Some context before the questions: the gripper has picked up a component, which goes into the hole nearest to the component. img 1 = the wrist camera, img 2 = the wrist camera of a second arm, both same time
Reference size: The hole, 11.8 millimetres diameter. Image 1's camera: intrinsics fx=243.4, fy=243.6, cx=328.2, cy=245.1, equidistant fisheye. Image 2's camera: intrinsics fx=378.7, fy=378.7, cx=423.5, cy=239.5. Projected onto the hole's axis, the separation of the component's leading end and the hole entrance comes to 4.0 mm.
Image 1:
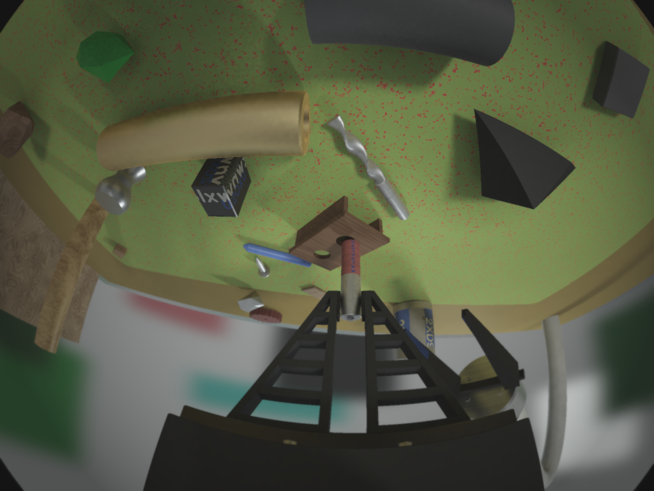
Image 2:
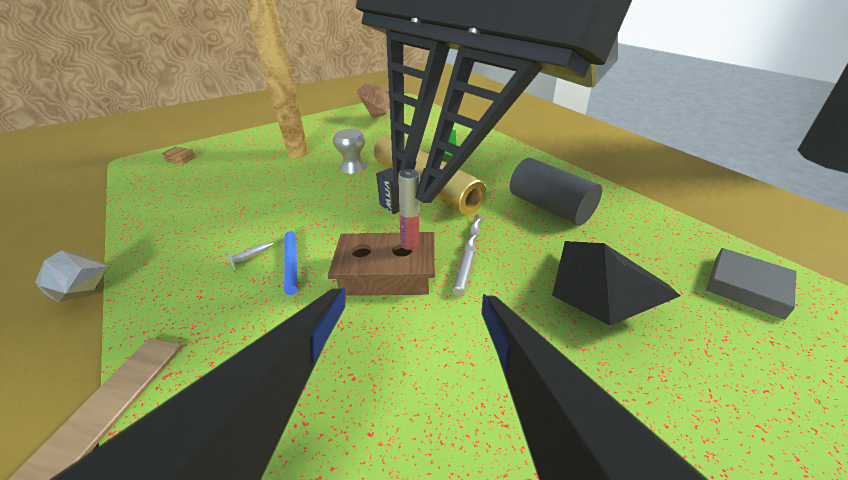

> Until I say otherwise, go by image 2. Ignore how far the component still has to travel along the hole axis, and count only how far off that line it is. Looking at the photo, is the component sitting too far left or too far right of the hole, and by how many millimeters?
Too far right, 4 mm

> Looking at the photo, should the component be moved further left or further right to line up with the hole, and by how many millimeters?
Further left, 4 mm

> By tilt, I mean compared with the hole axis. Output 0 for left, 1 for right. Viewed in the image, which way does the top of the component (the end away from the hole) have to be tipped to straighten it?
0

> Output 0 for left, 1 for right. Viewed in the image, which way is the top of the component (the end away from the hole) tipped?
1

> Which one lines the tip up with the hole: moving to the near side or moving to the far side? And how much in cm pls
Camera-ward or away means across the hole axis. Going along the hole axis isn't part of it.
far side, 0.1 cm

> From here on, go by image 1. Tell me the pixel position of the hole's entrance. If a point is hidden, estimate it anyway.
(345, 241)

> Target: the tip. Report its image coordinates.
(350, 244)

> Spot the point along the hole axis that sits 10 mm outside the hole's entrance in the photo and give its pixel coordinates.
(345, 255)

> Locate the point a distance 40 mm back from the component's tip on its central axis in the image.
(350, 310)

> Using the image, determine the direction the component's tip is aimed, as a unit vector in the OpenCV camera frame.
[0.04, -0.83, 0.56]

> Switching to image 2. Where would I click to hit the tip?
(409, 244)

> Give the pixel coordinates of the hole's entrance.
(402, 249)

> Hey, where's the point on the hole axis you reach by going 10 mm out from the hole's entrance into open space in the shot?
(401, 235)

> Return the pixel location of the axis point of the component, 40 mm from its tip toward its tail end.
(409, 180)

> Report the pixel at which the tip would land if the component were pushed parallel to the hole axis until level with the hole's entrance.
(410, 249)

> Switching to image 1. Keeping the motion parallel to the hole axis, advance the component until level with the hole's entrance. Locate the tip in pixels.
(350, 238)

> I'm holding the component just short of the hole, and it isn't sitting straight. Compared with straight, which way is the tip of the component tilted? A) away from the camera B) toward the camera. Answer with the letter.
A

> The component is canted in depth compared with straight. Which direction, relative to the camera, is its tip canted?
Away from the camera

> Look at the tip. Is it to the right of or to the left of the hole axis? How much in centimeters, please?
right, 0.3 cm
